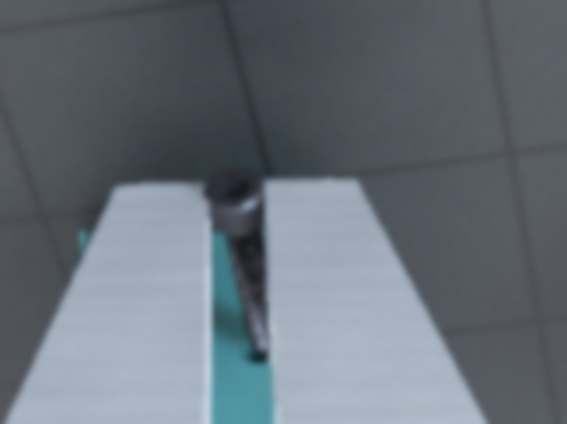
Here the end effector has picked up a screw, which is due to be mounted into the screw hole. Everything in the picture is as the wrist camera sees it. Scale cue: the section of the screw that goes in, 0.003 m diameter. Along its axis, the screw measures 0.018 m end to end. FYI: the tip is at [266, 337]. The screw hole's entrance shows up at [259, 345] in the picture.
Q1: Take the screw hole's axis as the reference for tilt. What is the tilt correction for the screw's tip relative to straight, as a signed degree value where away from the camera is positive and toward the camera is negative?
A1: -5°
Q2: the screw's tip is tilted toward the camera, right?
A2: no
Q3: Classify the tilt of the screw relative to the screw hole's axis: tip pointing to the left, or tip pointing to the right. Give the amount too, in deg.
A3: right, 7°
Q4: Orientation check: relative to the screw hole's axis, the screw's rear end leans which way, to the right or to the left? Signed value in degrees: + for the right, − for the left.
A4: -7
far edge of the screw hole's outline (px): [258, 327]
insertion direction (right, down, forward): [0.01, 0.79, 0.61]
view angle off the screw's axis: 39°
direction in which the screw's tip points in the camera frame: [0.14, 0.73, 0.67]
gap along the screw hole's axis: 1 mm
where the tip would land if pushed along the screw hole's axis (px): [266, 349]
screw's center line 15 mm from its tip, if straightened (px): [264, 200]
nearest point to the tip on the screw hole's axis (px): [258, 333]
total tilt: 9°
